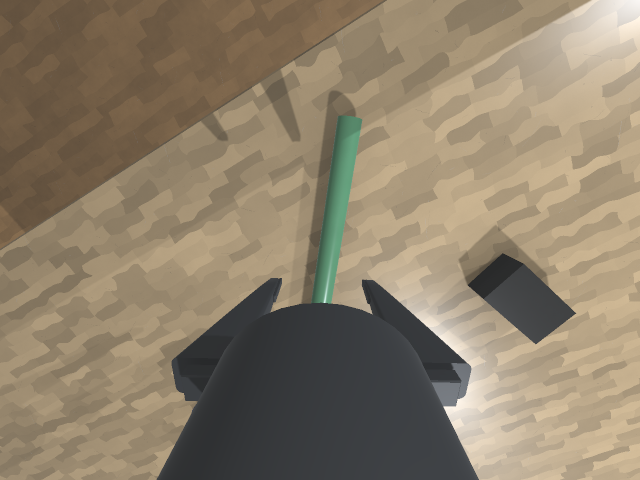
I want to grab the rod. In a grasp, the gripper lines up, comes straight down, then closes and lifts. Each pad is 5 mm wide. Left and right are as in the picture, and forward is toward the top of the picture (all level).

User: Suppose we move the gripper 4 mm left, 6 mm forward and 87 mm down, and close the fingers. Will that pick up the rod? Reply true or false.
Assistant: true

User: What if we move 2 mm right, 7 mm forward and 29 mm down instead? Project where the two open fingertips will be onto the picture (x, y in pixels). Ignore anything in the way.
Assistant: (289, 257) and (359, 258)

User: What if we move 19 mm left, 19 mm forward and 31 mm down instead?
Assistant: (263, 242) and (333, 243)
